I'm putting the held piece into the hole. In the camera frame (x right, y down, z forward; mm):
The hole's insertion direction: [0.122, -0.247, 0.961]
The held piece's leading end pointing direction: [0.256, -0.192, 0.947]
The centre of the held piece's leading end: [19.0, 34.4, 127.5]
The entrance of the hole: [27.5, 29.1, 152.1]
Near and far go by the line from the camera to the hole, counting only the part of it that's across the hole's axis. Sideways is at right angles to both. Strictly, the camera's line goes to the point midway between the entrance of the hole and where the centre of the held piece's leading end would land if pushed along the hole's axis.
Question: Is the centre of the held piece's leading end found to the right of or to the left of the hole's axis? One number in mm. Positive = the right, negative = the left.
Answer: -5.2
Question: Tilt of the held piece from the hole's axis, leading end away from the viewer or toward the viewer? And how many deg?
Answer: 4° away
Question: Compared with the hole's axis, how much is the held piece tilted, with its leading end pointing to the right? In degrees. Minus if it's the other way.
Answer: 7
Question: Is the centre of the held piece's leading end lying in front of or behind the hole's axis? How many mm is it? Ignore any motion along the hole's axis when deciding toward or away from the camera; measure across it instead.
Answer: 1.6 mm in front
